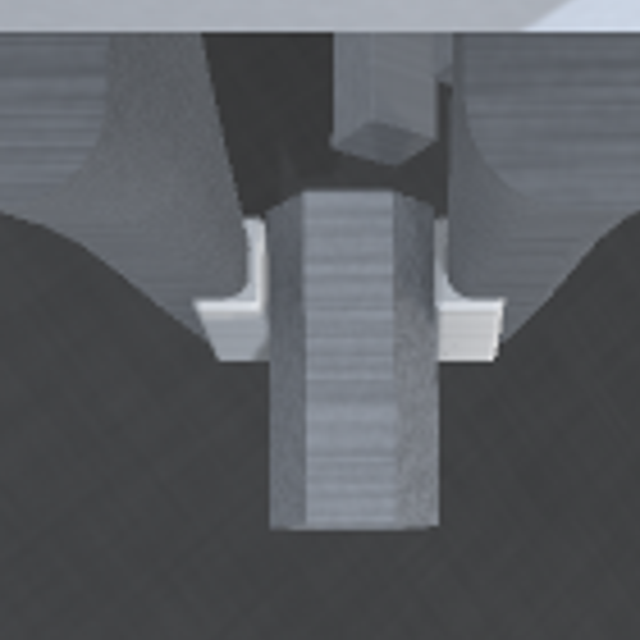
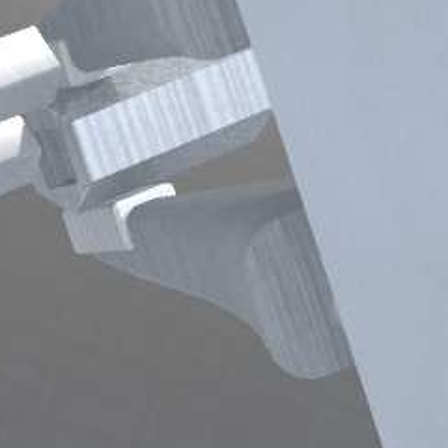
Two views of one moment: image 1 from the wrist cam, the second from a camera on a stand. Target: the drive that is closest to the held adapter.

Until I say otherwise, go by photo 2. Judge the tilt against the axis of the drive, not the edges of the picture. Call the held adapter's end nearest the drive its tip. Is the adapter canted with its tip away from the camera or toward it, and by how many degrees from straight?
Tip toward the camera, 8°
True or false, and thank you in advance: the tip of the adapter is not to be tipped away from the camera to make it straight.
False
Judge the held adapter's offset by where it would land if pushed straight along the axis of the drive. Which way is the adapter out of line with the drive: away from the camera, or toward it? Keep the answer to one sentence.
It is out of line away from the camera.
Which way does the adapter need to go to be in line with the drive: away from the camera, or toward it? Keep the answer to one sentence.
It needs to go toward the camera.
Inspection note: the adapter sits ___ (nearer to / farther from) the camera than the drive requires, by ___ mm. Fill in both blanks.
Farther from, 3.4 mm
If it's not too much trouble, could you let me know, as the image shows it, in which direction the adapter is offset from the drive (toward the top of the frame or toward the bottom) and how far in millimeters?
Toward the bottom of the frame, 2.5 mm
